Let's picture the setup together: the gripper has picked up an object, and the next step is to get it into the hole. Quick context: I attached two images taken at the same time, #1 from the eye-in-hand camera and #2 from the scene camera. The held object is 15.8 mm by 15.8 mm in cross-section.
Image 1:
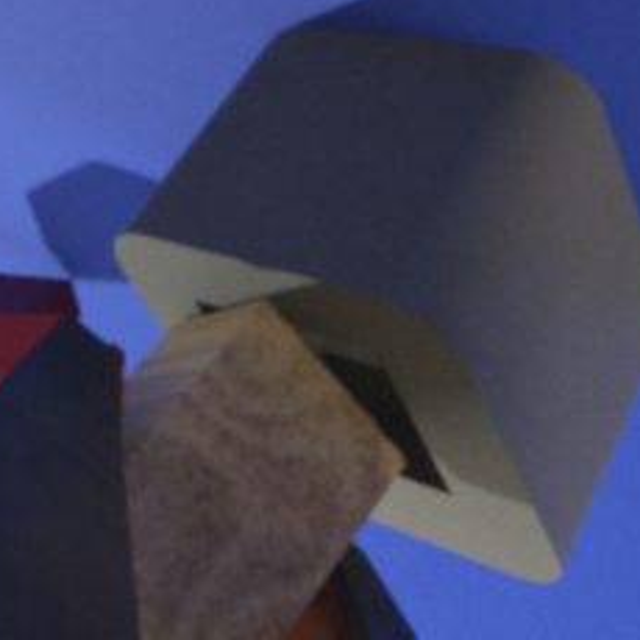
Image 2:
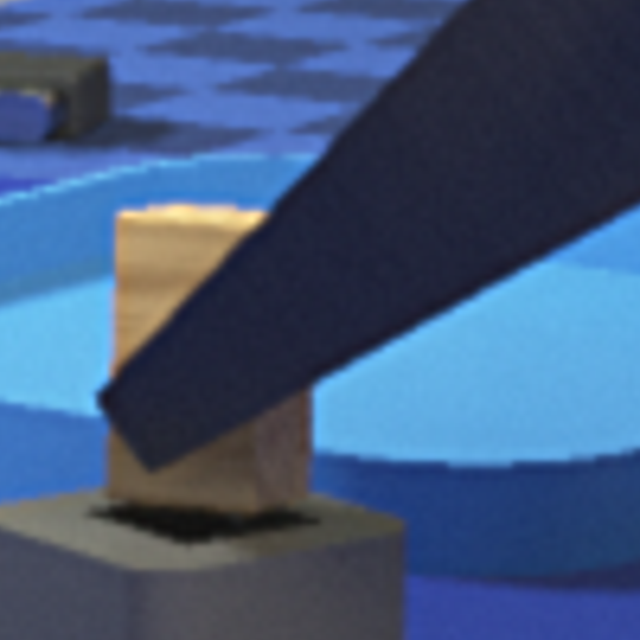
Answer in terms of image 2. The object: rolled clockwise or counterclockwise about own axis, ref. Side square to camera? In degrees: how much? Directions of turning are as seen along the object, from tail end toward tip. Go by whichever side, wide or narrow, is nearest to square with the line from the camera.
clockwise, 21 degrees

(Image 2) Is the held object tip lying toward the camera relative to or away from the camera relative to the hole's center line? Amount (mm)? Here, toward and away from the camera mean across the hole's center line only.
away, 2.7 mm

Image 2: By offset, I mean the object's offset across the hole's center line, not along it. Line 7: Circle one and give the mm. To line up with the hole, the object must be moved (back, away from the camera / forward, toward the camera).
Forward, toward the camera, 2.7 mm

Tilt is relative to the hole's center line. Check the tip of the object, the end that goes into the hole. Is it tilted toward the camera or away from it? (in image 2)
Toward the camera

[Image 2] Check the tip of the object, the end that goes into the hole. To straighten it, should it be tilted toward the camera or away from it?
Away from it

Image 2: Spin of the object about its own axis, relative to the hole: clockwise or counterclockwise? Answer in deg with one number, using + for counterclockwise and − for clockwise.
+30
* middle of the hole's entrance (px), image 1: [321, 396]
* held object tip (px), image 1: [286, 384]
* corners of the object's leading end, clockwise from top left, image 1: [184, 323], [270, 300], [401, 453], [300, 458]
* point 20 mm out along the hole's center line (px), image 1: [180, 630]
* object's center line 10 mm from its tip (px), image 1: [206, 483]
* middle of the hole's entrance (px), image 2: [202, 517]
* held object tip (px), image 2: [208, 500]
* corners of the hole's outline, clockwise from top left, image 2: [78, 512], [217, 488], [326, 521], [187, 546]
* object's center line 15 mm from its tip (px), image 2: [214, 351]
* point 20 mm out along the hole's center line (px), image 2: [205, 320]
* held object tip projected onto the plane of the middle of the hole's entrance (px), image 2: [208, 510]
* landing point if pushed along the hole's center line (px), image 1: [293, 373]

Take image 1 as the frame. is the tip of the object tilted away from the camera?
yes

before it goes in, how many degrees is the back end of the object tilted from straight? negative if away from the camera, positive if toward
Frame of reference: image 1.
+2°
